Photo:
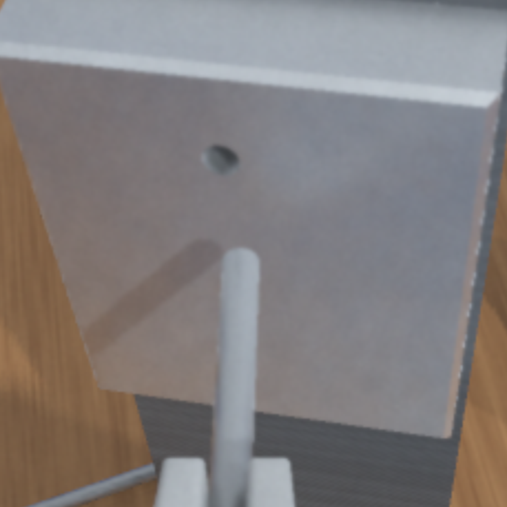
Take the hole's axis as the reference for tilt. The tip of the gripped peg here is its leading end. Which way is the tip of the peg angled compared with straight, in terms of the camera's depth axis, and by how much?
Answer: Away from the camera, 6°
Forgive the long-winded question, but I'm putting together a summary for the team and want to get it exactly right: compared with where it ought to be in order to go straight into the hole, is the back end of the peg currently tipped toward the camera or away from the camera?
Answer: Toward
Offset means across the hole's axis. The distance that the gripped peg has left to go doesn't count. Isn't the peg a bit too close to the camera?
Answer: No
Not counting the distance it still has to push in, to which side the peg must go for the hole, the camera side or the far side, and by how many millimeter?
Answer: To the camera side, 8.5 mm.
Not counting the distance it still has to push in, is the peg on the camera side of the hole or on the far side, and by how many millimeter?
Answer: On the far side, 8.5 mm.
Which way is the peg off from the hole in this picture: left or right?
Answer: right
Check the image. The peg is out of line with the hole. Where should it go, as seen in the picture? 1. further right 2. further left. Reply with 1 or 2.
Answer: 2
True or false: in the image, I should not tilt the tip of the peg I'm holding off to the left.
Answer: True
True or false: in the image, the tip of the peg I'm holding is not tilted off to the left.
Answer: False
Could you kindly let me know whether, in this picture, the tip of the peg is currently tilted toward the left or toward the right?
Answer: The tip is tilted toward the left.
